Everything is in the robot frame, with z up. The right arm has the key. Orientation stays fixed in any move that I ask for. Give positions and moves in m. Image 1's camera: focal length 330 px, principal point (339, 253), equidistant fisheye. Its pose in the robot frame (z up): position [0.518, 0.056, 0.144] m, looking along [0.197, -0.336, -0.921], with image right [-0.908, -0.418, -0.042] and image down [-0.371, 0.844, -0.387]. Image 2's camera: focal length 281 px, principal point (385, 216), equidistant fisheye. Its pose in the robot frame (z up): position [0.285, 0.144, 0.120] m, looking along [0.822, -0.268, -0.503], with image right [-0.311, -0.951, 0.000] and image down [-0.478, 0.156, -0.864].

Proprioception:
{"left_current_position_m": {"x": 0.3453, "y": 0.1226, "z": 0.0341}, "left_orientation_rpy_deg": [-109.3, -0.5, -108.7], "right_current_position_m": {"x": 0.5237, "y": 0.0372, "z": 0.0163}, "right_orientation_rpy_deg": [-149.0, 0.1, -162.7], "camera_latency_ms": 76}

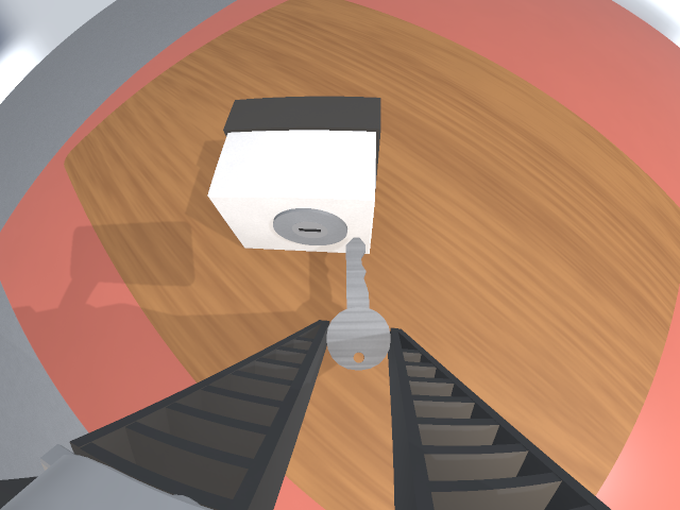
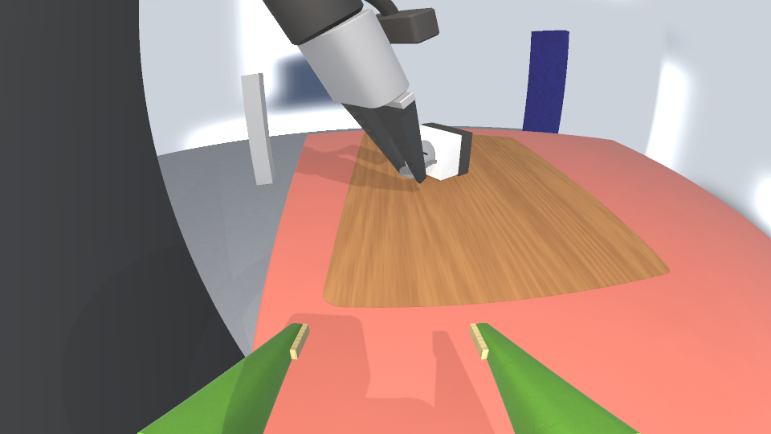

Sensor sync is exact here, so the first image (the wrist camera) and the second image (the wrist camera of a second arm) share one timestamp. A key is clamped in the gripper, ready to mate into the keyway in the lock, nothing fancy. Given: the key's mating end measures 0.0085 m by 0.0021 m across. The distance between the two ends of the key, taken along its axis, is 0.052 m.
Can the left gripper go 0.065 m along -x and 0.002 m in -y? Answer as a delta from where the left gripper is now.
{"x": -0.0650, "y": -0.0020, "z": 0.0000}
